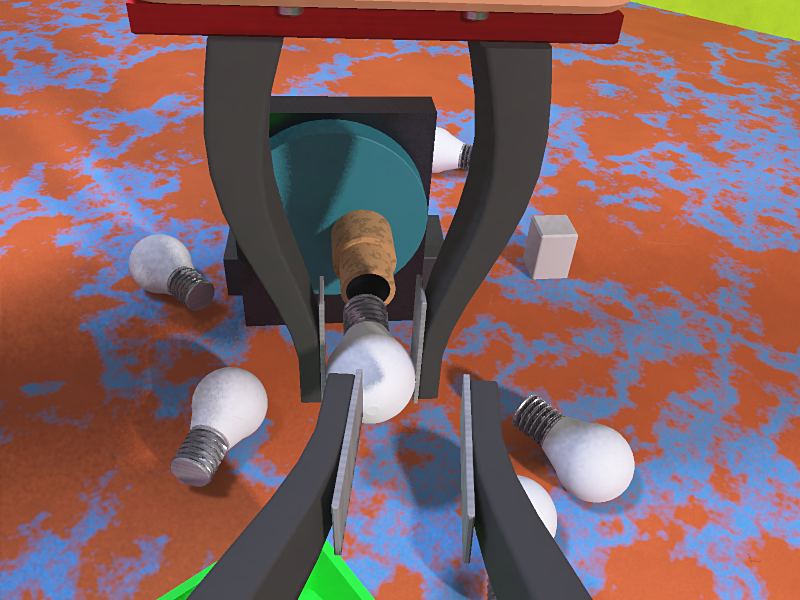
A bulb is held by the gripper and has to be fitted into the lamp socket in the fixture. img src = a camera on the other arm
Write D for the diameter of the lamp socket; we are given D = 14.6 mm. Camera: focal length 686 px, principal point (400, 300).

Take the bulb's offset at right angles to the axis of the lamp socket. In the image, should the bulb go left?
No
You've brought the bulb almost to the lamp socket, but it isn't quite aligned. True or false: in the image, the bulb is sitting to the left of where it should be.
True
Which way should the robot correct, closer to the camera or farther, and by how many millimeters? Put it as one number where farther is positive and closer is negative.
+2.2 mm
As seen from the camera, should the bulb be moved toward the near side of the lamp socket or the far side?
far
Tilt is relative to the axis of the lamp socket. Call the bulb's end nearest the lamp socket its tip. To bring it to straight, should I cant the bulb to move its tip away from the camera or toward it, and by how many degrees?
Tip toward the camera, 2.2°
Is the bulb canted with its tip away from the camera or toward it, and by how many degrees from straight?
Tip away from the camera, 2.2°
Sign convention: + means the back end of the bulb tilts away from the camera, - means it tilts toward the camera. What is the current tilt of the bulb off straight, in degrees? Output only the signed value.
-2.2
